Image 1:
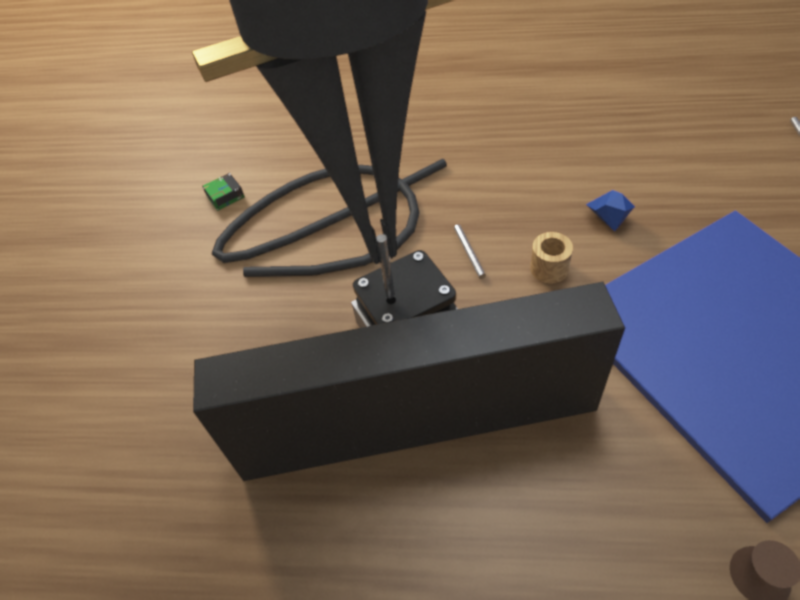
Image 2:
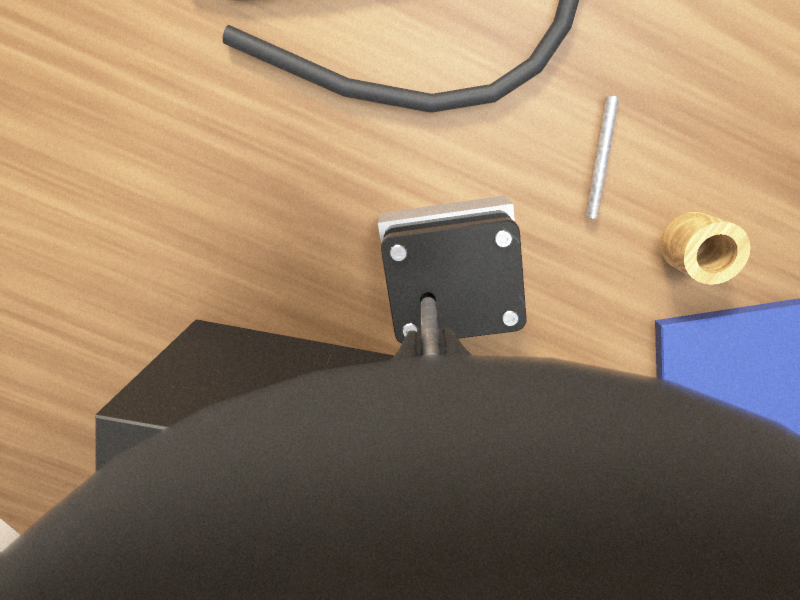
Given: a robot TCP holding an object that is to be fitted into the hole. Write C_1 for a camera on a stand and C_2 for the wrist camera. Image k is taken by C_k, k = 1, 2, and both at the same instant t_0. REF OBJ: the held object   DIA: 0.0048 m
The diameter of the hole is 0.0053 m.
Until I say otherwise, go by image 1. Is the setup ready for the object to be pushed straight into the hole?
Yes. It's lined up and straight, so push it straight in.
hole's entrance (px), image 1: (391, 300)
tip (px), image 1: (390, 294)
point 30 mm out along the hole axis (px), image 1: (385, 262)
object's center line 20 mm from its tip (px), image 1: (386, 269)
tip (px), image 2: (428, 304)
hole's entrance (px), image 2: (427, 299)
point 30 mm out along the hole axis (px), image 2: (430, 335)
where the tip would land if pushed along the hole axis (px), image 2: (427, 299)
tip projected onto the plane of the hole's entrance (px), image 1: (391, 300)
